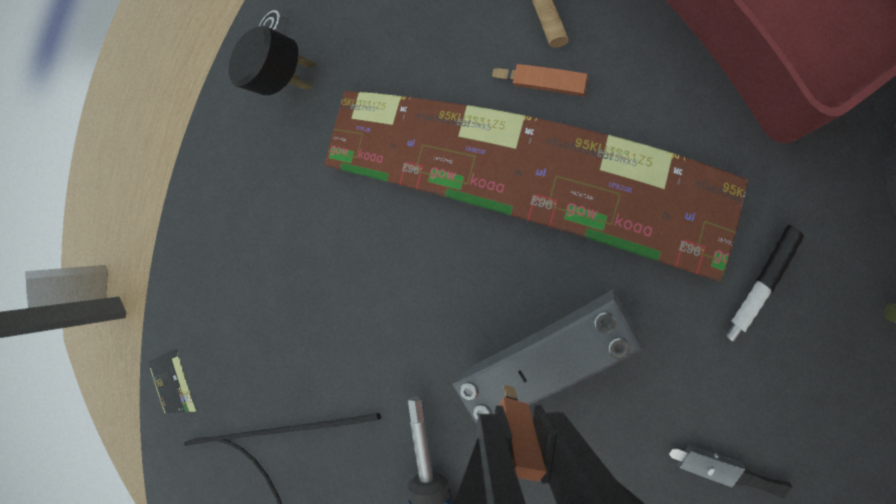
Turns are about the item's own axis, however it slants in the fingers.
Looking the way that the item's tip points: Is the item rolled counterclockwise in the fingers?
No

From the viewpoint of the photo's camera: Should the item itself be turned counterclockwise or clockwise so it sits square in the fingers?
Counterclockwise

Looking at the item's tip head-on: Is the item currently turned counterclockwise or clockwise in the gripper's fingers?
Counterclockwise
